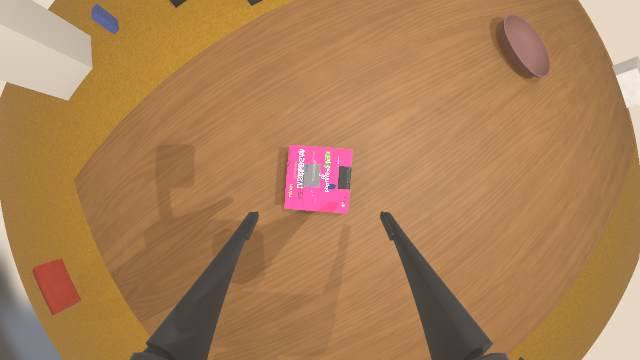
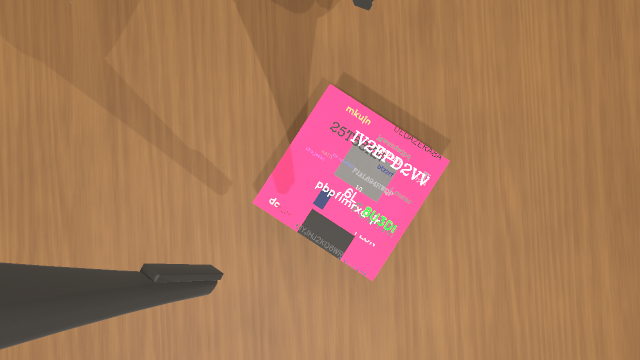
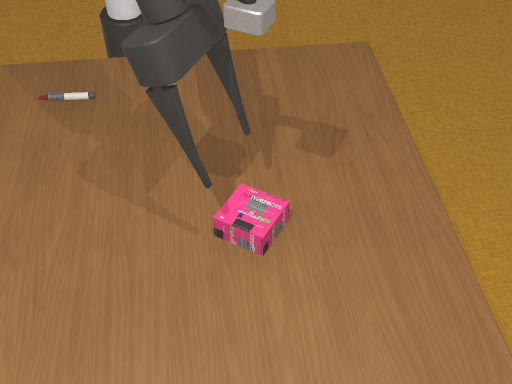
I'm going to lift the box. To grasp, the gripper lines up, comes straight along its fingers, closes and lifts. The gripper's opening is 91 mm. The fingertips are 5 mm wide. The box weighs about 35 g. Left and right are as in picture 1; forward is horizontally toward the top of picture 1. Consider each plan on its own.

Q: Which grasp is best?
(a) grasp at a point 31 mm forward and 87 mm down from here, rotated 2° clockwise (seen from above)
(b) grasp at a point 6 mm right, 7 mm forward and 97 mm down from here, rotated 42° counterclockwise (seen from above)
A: (a)

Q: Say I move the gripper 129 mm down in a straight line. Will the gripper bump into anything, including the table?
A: Yes

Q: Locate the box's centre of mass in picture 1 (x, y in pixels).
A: (318, 179)

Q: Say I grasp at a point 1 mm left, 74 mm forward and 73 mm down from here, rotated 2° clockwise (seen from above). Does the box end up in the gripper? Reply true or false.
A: false

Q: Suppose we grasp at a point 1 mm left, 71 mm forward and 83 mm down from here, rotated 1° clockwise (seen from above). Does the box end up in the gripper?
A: No

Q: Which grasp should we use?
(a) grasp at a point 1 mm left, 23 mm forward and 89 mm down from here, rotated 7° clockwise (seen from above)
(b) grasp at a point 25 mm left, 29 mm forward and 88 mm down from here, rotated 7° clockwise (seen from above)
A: (a)

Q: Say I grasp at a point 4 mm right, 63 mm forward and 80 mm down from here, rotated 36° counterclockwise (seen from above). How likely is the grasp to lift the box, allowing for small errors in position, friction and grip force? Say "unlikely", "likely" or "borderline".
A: unlikely

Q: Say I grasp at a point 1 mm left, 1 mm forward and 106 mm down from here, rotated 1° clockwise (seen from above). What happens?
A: A finger hits the table on the way in.

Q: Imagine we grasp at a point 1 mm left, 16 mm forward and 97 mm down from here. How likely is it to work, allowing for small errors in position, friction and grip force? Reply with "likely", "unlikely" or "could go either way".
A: likely

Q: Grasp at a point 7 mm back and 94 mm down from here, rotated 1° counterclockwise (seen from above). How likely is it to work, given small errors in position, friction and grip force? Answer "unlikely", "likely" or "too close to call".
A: too close to call
